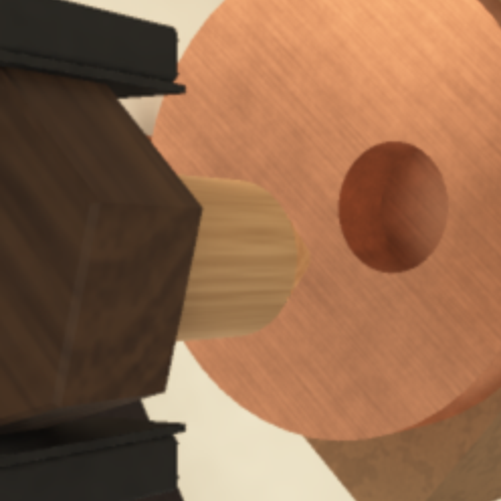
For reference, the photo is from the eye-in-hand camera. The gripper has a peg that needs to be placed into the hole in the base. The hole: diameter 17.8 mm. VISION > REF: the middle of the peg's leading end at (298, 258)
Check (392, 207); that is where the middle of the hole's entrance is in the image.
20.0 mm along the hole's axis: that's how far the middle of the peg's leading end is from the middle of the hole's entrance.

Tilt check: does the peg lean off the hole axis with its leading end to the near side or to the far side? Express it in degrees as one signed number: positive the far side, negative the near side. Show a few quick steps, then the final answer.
If it were straight, the peg would be seen about 40° from end-on
It's seen about 40° from end-on
Its tail end leans 40 - 40 = 0°
So: 0

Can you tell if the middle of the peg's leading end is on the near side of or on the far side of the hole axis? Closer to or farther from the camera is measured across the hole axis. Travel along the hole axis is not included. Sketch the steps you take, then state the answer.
Leading end at (298, 258), hole at (392, 207)
Gap along the axis ≈ 20.0 mm
Pushed straight in, it lands at (399, 258)
Its miss has a component of 9.4 px to the near side
Scale that way ≈ 6.21 px/mm
Offset = 9.4 / 6.21 = 1.5 mm
So: near side
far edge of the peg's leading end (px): (286, 257)
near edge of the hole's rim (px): (448, 208)
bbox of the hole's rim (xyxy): [338, 141, 448, 273]
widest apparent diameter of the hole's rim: 132 px
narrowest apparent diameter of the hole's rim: 109 px
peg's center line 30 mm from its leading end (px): (76, 258)
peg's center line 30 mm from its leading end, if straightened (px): (76, 258)
